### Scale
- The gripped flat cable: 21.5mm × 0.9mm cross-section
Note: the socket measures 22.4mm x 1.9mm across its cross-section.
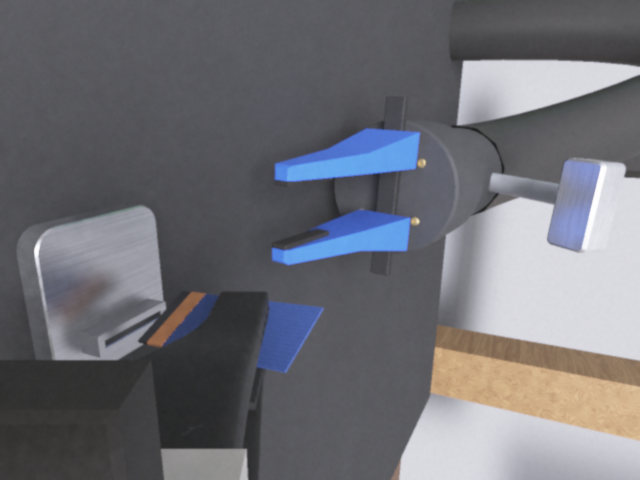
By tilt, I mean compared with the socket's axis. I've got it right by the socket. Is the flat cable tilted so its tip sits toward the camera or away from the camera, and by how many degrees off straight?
Tip away from the camera, 8.9°
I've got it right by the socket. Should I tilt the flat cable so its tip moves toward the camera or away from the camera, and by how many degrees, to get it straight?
Tip toward the camera, 8.9°
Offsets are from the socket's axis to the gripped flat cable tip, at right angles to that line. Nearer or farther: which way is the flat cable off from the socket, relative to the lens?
Farther
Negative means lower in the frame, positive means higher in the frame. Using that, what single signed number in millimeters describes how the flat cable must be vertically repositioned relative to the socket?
-5.3 mm
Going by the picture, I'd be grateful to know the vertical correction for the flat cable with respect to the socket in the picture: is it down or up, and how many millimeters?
Down, 5.3 mm
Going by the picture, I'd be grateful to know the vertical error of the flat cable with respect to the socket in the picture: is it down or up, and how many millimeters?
Up, 5.3 mm
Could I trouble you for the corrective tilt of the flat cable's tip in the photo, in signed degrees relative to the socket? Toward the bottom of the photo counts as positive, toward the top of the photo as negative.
-2.0°
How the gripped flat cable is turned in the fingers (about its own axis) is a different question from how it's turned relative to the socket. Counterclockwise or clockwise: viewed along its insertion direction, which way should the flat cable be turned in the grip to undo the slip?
It should be turned clockwise in the grip.
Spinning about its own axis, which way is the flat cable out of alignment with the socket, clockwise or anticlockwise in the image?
It's out anticlockwise.
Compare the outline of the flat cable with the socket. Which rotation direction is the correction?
Clockwise
